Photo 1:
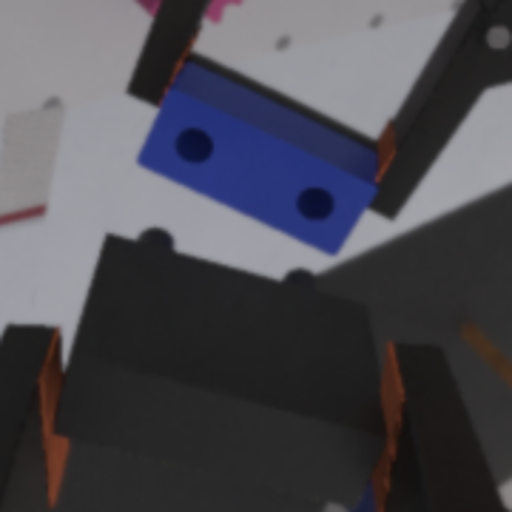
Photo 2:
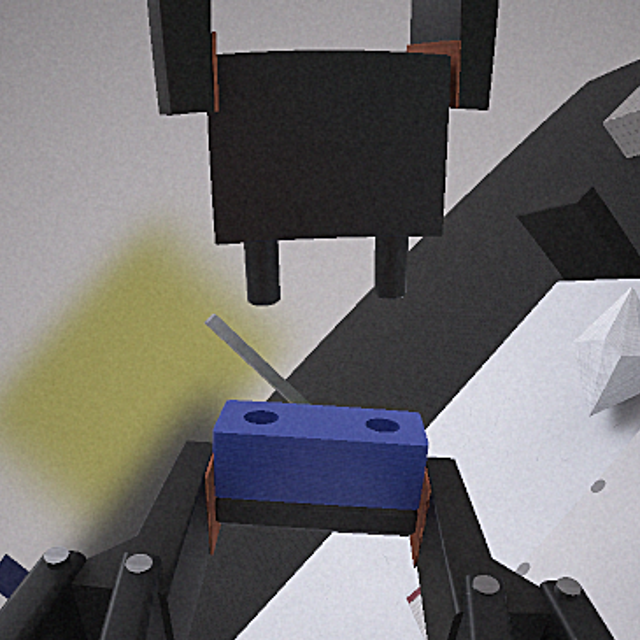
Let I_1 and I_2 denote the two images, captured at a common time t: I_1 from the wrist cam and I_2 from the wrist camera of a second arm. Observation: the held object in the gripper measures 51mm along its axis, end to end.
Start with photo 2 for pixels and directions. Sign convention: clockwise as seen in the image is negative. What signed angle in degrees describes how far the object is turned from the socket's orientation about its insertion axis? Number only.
8

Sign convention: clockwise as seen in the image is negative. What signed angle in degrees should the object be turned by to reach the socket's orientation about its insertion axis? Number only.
-8

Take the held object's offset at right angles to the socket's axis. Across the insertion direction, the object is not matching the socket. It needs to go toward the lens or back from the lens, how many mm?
Toward the lens, 4.6 mm.

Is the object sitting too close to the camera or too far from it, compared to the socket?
Too far

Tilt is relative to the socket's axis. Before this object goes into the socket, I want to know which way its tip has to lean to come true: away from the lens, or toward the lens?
Toward the lens

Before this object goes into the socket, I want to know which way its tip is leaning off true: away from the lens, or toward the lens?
Away from the lens

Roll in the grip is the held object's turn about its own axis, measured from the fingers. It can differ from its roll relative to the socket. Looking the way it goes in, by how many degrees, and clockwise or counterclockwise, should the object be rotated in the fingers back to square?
It should be rotated 14° counterclockwise back to square.

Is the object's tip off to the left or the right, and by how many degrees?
The right, 5°

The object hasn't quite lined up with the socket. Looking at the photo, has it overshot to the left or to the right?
It has overshot to the left.

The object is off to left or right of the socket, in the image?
Left
